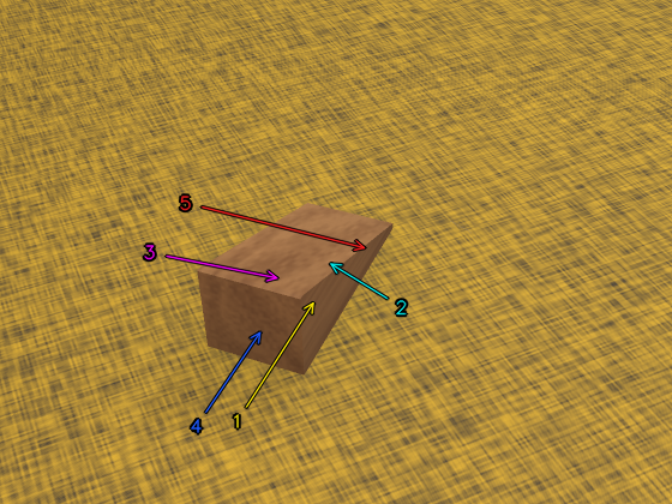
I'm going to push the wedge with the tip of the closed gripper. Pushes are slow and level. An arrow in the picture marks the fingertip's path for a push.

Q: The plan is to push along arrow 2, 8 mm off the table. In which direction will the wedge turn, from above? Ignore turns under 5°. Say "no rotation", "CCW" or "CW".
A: CCW
